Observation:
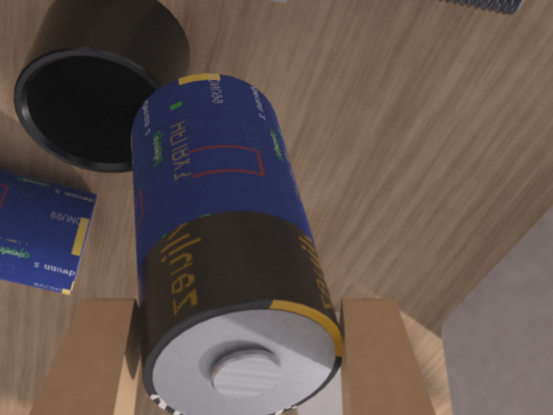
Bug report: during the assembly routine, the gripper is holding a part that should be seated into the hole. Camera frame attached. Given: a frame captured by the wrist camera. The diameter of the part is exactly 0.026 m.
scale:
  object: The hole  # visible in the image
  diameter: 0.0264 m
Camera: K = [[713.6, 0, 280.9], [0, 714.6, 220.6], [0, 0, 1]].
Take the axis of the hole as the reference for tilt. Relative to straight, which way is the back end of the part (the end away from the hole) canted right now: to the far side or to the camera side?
Camera side

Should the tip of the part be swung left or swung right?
It should be swung right.

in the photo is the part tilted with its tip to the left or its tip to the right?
left

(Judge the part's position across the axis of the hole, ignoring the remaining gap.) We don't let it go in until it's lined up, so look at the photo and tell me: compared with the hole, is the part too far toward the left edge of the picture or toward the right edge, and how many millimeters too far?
Toward the right edge, 20.0 mm

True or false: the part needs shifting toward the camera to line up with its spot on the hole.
False

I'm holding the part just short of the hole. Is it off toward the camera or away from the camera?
It's off toward the camera.

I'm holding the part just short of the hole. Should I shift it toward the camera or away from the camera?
I should shift it away from the camera.
